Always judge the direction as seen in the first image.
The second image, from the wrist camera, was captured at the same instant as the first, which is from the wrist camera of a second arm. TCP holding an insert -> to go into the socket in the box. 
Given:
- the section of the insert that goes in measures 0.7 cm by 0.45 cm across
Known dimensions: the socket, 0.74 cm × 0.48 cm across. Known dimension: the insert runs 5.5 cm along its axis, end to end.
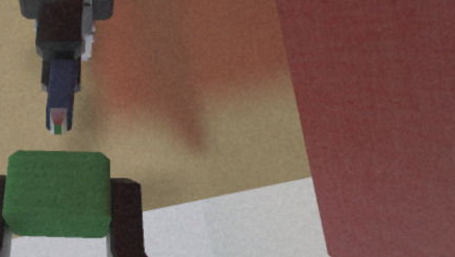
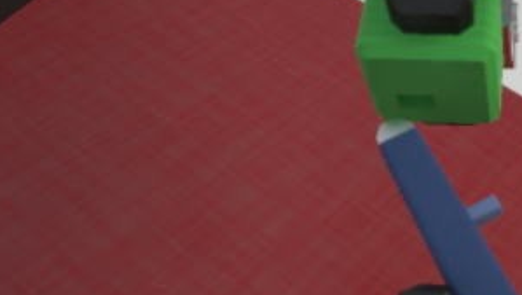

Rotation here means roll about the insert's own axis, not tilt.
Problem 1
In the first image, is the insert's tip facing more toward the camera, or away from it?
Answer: Toward
